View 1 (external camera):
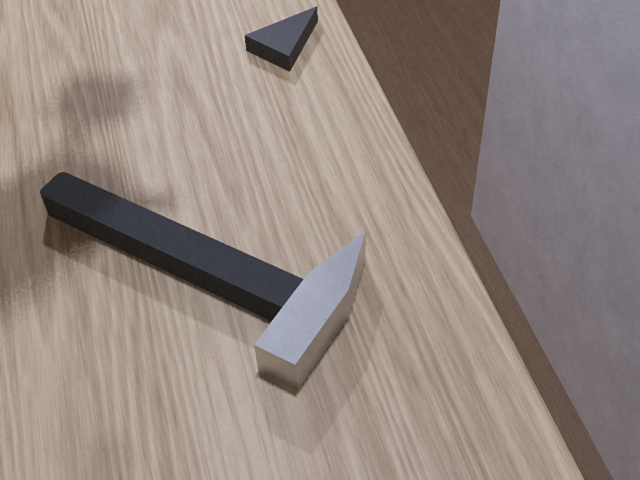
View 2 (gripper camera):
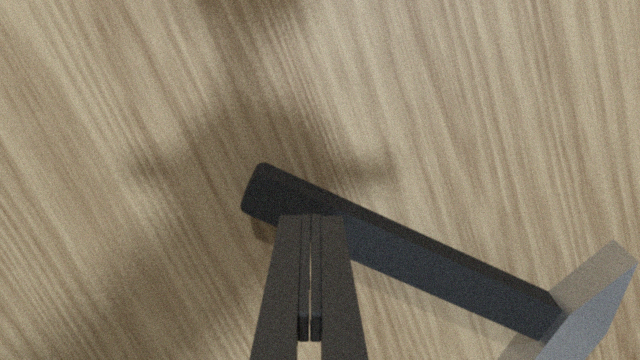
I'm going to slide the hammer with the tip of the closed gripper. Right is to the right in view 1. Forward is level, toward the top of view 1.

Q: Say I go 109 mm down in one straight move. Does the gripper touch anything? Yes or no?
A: No
